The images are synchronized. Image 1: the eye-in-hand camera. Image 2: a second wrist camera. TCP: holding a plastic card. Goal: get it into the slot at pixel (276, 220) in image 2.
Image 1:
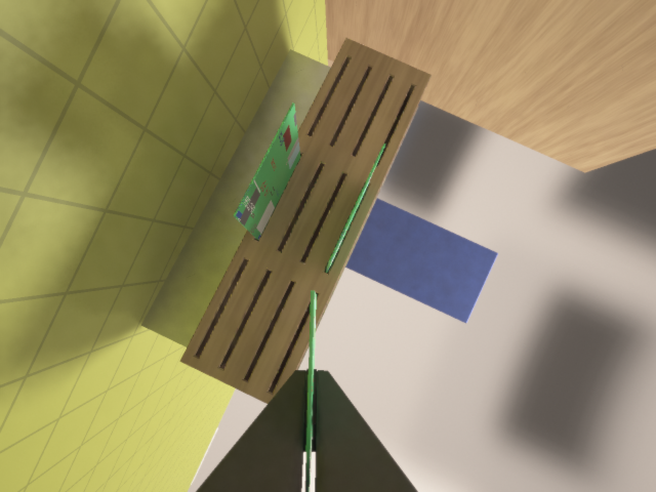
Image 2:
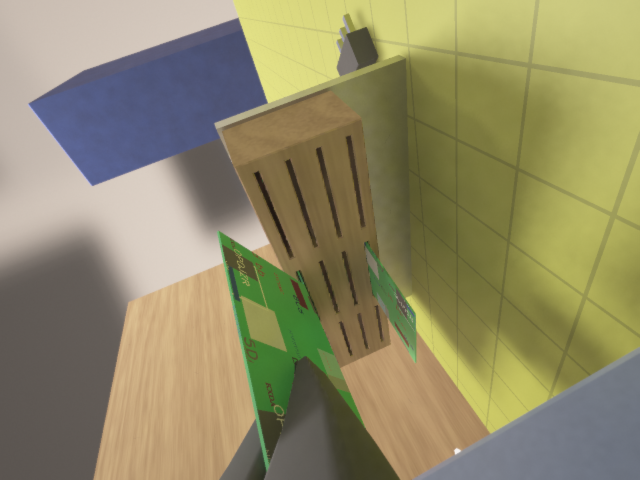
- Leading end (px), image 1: x=313, y=354
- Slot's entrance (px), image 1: x=294, y=341
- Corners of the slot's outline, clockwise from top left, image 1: x=314, y=291, x=318, y=293, x=272, y=393, x=268, y=391
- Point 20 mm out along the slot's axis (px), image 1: x=291, y=346
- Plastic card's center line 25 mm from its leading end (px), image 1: x=313, y=364
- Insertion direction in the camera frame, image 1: [-0.03, 0.15, 0.99]
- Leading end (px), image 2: x=266, y=261
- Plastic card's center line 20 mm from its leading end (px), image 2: x=277, y=296
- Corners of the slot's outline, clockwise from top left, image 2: x=254, y=173, x=259, y=171, x=294, y=257, x=290, y=258
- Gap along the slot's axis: 20.8 mm
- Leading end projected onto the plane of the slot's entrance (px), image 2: x=256, y=231
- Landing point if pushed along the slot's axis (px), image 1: x=314, y=347
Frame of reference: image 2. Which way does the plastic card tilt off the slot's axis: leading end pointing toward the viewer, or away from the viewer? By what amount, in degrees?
0°
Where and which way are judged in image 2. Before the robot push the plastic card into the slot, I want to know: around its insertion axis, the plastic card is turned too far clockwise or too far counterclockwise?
Too far counterclockwise
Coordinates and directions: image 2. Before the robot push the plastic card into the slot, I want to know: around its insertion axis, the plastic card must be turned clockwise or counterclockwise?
Clockwise
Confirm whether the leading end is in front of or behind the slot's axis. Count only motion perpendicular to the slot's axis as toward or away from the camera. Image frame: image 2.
Behind
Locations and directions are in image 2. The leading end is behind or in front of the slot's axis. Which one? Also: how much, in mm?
1.9 mm behind
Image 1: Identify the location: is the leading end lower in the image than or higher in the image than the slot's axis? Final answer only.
Lower
